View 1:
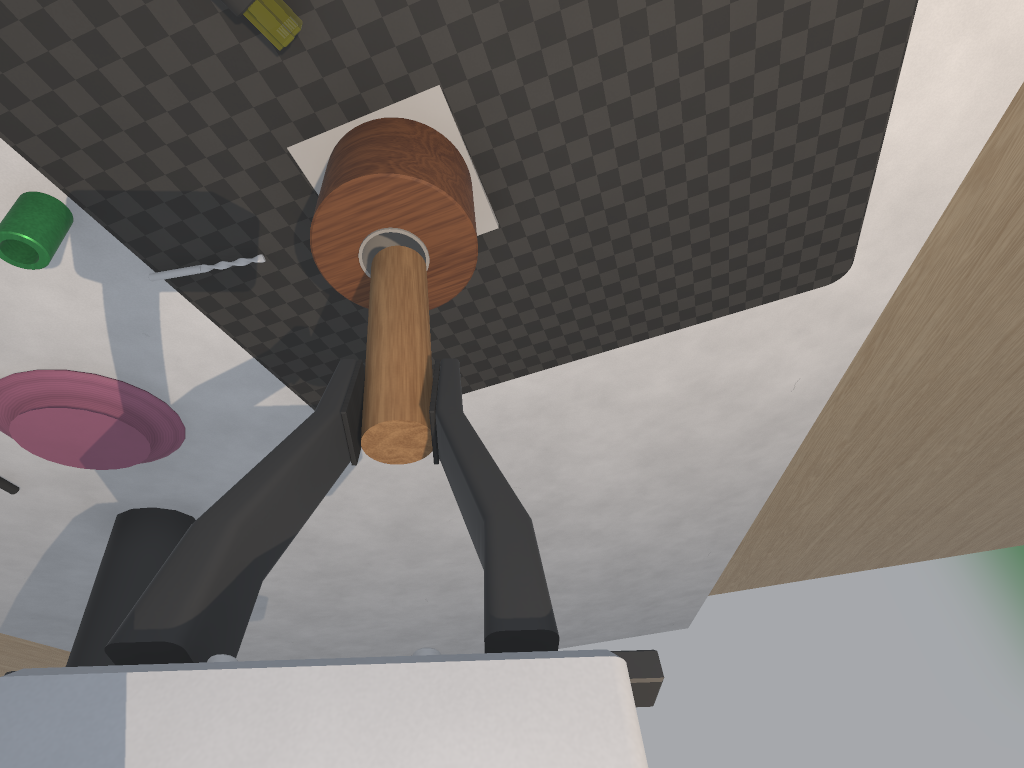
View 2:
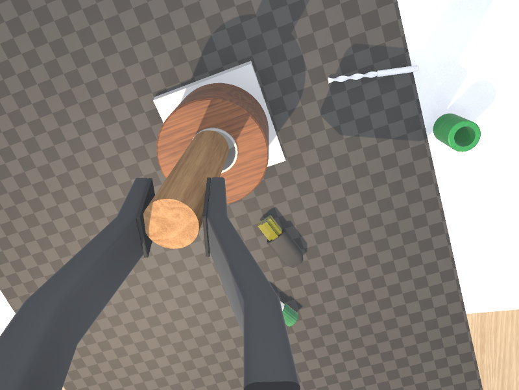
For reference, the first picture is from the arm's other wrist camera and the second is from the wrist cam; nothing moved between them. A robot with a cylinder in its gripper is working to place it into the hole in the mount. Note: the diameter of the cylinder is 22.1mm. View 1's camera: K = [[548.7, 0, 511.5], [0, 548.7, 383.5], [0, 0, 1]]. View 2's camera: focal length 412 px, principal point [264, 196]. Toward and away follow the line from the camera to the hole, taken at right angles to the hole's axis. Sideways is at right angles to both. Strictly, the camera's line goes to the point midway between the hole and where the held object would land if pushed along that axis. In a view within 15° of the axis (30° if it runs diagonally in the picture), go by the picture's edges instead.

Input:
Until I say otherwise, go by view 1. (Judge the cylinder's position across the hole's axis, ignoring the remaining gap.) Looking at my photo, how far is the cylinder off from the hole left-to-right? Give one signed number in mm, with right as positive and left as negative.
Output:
+2.2 mm
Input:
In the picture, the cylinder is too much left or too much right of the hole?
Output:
Too much right
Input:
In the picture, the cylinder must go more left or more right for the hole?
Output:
More left
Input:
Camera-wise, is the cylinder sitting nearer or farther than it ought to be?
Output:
farther
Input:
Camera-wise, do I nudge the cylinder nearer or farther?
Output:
nearer
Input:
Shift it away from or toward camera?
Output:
Toward
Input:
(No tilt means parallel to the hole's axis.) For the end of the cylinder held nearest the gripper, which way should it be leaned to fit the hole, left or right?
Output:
left
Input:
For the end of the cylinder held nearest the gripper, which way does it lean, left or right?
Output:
right
